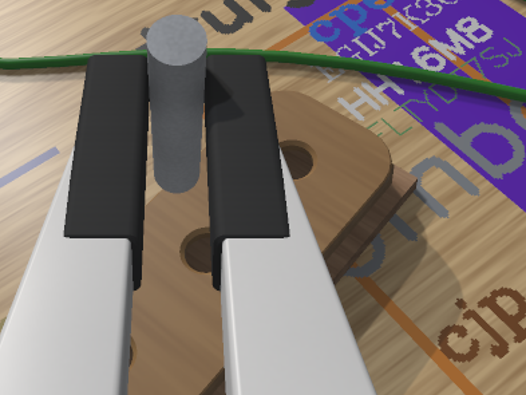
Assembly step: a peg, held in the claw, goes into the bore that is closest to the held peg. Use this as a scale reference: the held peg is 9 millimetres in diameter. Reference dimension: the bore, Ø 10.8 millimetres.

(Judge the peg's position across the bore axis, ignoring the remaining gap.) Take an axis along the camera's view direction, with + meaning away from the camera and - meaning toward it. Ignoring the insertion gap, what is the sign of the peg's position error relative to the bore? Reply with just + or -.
-
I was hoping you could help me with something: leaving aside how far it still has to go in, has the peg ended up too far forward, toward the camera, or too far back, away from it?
forward
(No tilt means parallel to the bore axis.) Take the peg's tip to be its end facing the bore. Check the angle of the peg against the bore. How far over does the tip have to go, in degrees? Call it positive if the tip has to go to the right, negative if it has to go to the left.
+5°
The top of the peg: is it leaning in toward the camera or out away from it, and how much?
In toward the camera, 11 degrees
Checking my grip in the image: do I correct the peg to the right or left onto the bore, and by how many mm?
Right, 3.2 mm
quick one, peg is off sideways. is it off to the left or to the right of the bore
to the left
